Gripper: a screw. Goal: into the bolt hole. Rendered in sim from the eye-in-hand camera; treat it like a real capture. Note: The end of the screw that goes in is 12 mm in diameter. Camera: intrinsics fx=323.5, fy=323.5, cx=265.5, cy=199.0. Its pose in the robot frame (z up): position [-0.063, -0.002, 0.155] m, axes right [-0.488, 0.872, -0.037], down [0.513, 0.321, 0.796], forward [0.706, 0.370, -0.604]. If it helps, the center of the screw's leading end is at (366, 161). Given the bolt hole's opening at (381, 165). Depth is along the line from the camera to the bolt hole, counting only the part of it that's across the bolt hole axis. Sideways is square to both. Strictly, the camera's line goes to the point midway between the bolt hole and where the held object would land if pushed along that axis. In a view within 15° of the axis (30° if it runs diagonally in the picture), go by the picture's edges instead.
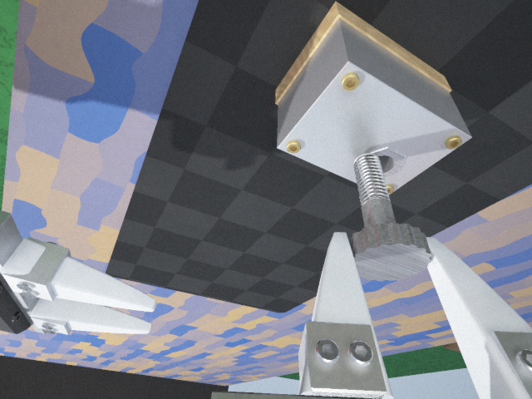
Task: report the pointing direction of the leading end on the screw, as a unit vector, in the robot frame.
[0.02, 0.01, -1.00]

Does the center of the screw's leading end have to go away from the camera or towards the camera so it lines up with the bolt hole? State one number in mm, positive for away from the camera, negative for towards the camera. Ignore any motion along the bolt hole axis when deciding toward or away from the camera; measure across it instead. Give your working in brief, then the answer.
Leading end at (366, 161), bolt hole at (381, 165)
Gap along the axis ≈ 2.1 mm
Pushed straight in, it lands at (365, 158)
Its miss has a component of 9.9 px towards the camera
Scale that way ≈ 1.44 px/mm
Offset = 9.9 / 1.44 = 6.9 mm
So: +6.9

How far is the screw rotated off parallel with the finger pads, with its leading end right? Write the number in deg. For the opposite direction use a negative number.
0

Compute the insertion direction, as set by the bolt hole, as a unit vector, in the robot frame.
[0.00, 0.00, -1.00]

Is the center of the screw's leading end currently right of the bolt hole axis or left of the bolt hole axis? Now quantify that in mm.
Left, 5.9 mm

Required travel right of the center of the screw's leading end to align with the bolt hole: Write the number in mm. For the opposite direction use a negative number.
+5.9

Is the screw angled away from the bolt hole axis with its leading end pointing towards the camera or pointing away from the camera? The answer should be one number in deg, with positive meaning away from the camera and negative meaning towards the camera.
+1
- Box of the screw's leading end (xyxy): [353, 152, 379, 170]
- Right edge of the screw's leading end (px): (379, 158)
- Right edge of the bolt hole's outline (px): (394, 161)
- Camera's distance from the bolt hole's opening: 16.3 cm
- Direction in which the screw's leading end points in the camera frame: [0.04, -0.78, 0.62]
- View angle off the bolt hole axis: 49°
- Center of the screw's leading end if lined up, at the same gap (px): (381, 168)
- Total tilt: 1°
